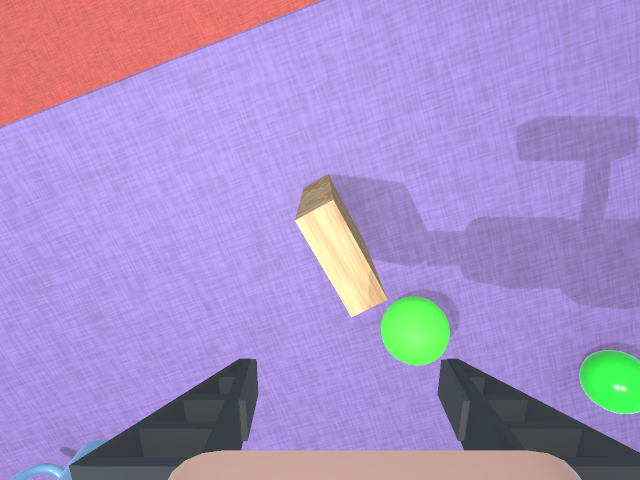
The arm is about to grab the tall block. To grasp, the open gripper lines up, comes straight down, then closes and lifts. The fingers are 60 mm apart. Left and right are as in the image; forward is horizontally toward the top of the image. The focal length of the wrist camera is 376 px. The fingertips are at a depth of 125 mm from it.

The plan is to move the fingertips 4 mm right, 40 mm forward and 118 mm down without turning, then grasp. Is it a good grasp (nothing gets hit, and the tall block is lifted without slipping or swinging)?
No

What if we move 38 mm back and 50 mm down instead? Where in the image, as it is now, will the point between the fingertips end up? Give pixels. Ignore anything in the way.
(339, 378)

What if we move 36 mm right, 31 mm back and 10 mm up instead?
(457, 474)

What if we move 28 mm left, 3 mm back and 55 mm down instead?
(281, 308)

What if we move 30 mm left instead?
(256, 376)
